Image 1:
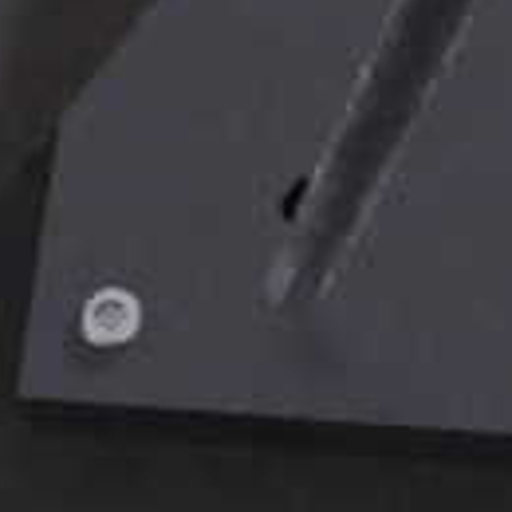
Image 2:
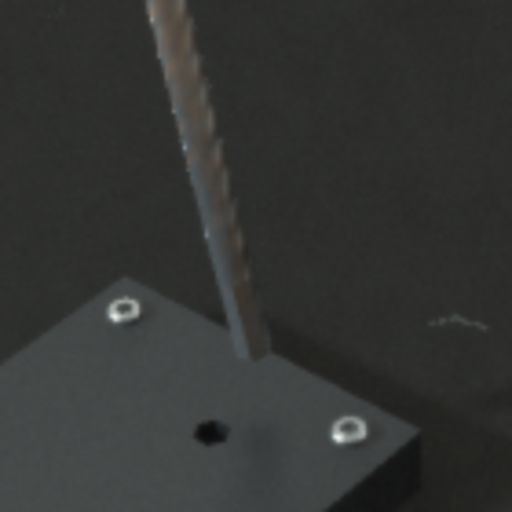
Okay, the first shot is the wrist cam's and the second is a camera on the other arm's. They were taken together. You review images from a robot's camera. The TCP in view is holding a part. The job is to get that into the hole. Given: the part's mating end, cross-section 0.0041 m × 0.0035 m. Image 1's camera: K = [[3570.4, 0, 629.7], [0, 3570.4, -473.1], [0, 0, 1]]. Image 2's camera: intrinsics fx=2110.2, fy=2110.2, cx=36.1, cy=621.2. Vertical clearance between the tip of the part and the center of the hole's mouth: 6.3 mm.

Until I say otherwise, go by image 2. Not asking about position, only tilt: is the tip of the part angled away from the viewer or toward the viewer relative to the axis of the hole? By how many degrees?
8° toward
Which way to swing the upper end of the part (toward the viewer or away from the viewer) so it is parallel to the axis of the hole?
toward
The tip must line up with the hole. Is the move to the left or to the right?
left
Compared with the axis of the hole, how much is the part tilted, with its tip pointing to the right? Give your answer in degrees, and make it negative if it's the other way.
9
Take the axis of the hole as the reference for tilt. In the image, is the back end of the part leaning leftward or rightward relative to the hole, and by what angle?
Leftward, 9°
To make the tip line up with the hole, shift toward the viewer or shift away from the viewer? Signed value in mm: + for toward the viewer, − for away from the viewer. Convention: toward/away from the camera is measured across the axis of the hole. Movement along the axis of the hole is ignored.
5.5
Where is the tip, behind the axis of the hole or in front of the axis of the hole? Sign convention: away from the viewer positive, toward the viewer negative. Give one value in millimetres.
5.5
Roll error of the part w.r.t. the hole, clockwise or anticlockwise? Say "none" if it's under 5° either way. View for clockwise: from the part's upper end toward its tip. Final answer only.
none
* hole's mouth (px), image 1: (311, 206)
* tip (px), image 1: (293, 289)
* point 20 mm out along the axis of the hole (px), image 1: (293, 103)
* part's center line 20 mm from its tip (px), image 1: (342, 192)
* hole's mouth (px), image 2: (211, 432)
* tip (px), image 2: (254, 353)
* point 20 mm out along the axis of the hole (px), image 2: (199, 290)
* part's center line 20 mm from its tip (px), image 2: (215, 194)
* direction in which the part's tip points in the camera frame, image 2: [0.27, 0.76, 0.60]
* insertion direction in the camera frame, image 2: [0.12, 0.68, 0.72]
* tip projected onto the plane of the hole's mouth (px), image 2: (257, 396)
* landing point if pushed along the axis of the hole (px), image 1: (299, 317)
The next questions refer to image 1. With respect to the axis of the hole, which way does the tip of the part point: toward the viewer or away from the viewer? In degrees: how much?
3° away
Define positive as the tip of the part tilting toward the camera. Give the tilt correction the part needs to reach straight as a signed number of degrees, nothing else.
3
